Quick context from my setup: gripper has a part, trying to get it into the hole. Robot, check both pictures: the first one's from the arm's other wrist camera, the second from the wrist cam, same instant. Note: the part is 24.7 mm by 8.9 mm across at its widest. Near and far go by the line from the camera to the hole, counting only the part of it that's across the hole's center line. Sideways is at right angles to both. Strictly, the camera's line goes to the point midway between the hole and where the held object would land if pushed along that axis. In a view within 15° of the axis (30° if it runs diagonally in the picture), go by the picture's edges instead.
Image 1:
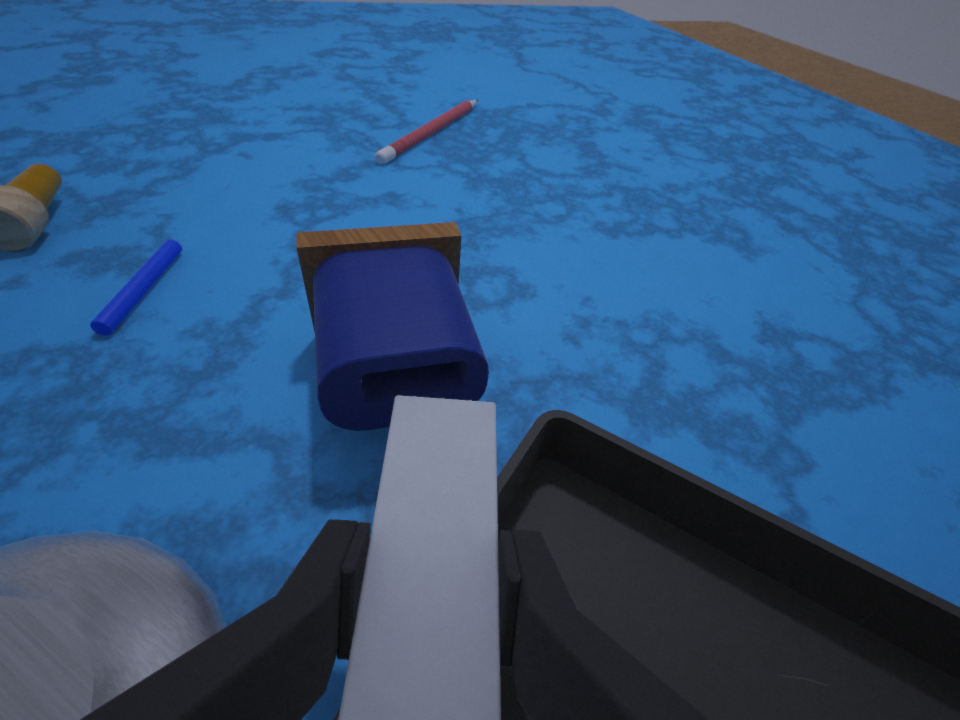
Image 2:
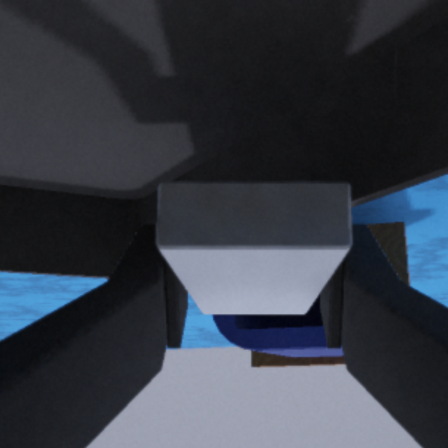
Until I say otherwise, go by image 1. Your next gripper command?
Swing the part's tail end 15° right and 2° away from the camera, pivoting on its tip. Shift the part 6 mm left and 3 mm toward the camera. Then guide it straight in.
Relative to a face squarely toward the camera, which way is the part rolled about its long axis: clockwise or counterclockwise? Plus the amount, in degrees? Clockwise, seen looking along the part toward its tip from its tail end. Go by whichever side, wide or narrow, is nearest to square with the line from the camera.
0°
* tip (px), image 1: [445, 409]
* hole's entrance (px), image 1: [415, 382]
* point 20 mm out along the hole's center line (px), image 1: [430, 446]
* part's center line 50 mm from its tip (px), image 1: [427, 632]
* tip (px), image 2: [254, 295]
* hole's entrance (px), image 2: [287, 304]
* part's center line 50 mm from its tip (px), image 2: [254, 257]
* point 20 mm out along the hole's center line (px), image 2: [266, 295]
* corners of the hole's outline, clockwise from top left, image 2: [234, 284], [340, 278], [343, 325], [234, 330]
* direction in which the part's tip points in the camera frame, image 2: [0.00, 0.28, 0.96]
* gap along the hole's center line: 9 mm
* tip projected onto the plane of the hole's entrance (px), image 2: [263, 299]
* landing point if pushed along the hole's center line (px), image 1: [437, 382]
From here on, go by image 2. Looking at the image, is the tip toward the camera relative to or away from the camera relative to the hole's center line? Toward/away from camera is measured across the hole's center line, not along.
away
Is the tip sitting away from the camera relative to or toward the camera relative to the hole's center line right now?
away
